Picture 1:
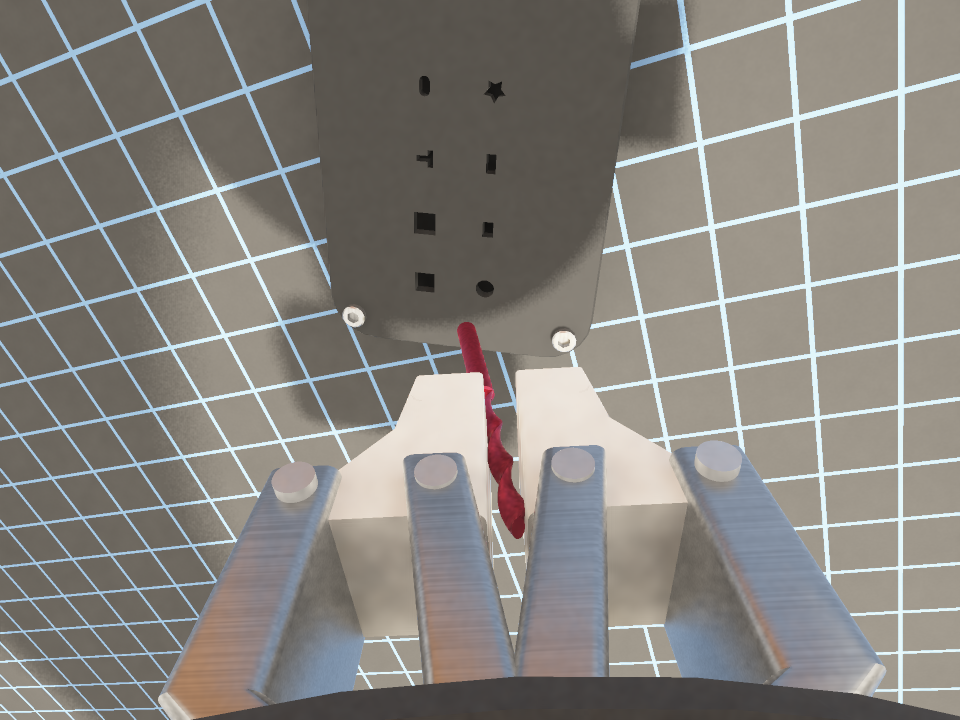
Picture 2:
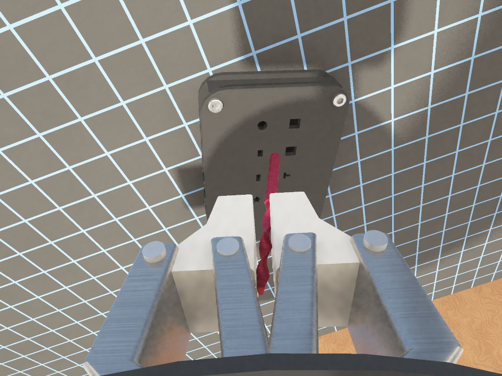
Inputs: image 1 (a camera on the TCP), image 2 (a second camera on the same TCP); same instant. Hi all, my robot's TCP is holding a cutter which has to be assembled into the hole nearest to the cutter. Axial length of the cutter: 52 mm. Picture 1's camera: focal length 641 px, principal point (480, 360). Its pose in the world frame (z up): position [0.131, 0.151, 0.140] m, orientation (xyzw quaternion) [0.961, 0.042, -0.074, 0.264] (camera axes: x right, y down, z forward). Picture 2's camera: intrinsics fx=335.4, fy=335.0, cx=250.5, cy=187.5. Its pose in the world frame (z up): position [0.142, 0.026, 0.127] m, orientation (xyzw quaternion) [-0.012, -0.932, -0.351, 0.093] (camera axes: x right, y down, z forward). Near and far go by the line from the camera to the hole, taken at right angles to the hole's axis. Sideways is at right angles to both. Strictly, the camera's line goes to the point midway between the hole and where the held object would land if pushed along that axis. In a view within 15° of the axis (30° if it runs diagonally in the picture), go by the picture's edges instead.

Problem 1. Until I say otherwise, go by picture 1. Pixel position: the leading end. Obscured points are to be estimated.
(466, 329)
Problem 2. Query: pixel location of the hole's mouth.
(484, 288)
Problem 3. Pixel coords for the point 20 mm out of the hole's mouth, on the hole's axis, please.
(468, 332)
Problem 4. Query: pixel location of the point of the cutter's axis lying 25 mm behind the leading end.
(485, 401)
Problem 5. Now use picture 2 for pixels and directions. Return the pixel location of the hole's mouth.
(262, 125)
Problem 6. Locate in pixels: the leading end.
(275, 156)
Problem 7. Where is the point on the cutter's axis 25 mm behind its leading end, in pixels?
(269, 207)
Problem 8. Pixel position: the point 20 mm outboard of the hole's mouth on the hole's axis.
(274, 155)
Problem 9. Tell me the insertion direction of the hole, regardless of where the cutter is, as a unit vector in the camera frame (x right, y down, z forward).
[-0.18, -0.65, 0.74]
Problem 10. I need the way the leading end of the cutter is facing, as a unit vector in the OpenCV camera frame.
[0.12, -0.67, 0.73]
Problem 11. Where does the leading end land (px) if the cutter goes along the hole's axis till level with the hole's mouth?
(263, 126)
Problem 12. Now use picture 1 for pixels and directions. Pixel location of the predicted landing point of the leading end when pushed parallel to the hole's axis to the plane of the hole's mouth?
(482, 286)
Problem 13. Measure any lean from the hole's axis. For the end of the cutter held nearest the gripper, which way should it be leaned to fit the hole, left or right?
left
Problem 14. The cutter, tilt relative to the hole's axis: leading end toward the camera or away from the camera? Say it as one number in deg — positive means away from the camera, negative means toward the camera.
7
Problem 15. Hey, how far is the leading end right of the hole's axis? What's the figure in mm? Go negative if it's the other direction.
-0.5
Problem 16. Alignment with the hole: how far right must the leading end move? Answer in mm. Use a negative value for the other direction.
0.5
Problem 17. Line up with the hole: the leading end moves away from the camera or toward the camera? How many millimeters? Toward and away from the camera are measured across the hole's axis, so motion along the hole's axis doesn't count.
0.3 mm away
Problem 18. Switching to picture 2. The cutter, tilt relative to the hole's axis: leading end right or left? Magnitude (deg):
17° right
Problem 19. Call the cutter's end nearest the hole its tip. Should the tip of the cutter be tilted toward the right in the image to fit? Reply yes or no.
no
